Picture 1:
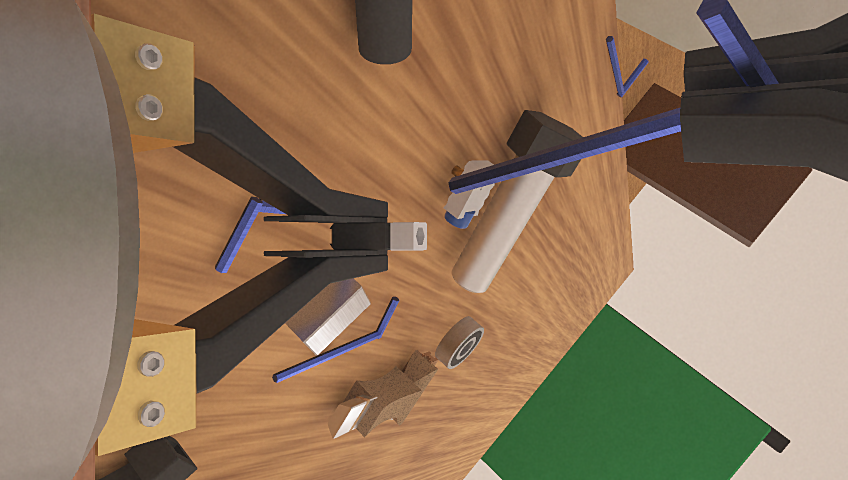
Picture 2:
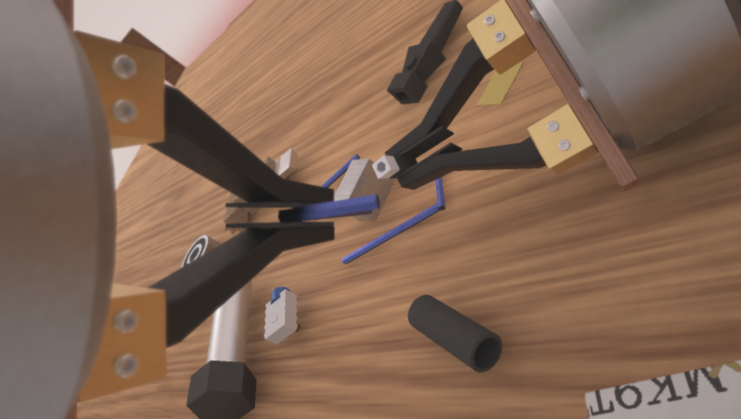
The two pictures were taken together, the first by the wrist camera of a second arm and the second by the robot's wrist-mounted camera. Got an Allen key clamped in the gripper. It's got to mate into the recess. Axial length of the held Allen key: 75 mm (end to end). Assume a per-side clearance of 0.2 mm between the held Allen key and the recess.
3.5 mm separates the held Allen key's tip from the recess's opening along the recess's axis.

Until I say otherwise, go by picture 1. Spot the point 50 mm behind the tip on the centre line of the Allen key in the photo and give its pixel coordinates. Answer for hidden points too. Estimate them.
(640, 131)
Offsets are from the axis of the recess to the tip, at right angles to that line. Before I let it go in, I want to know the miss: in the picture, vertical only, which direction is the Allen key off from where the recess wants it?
Up
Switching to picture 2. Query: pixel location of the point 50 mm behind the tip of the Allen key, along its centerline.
(320, 213)
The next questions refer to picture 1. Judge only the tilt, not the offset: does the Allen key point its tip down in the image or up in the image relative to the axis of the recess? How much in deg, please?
Down, 10°
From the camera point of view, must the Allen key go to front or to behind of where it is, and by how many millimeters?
To front, 13 mm
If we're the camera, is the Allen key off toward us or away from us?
away from us
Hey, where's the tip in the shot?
(453, 186)
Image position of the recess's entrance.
(420, 236)
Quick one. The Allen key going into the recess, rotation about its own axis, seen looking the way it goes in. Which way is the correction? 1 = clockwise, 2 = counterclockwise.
2
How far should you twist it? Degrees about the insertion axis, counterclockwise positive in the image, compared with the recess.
+21
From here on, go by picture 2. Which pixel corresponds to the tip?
(368, 209)
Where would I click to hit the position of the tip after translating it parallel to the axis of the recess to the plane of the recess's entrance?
(373, 209)
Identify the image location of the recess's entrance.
(381, 167)
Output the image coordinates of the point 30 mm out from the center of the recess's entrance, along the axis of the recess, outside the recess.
(330, 165)
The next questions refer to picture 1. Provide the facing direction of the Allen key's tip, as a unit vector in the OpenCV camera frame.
[-0.71, 0.15, 0.69]
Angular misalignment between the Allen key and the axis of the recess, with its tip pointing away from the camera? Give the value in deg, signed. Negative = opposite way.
19
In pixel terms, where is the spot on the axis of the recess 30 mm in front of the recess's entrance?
(544, 236)
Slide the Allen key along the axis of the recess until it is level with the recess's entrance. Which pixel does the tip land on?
(440, 186)
